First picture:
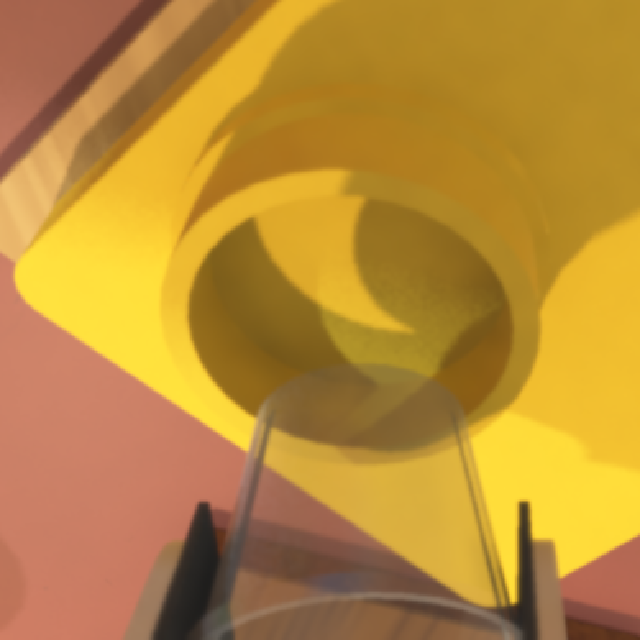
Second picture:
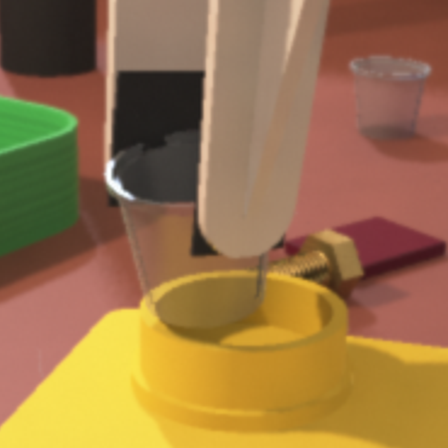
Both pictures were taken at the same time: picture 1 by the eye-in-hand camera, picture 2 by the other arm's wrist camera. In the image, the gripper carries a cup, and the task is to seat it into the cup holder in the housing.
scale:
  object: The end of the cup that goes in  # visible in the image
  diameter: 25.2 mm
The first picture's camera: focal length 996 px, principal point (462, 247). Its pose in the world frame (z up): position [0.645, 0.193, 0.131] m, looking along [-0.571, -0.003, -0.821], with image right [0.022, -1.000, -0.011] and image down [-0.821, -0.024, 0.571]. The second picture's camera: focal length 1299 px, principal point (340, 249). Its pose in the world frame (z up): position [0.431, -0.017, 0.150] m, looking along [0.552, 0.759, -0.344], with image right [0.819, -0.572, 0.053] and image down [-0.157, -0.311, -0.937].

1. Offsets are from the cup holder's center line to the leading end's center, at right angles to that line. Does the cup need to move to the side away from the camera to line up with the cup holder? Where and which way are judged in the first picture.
No
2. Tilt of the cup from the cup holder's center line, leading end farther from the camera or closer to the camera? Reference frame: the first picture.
closer
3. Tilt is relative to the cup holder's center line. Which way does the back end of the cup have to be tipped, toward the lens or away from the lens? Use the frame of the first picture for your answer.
Toward the lens
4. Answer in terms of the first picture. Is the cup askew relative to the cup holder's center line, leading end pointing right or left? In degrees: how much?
left, 6 deg
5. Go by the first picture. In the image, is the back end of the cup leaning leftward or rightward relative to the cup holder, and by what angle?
Rightward, 6°
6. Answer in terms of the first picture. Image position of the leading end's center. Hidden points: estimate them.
(361, 430)
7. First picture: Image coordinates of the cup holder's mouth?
(351, 333)
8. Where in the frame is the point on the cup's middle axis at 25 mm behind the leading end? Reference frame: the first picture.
(361, 630)
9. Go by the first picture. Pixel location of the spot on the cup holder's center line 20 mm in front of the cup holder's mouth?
(331, 458)
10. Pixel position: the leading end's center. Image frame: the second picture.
(205, 295)
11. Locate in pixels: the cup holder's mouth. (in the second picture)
(244, 308)
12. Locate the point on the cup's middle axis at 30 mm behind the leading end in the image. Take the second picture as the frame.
(194, 166)
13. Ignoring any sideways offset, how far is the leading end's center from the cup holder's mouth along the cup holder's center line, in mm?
5.6 mm
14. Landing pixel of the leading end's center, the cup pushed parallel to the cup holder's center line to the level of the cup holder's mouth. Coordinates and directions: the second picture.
(205, 319)
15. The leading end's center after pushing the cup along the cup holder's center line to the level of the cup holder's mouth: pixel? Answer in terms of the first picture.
(365, 398)
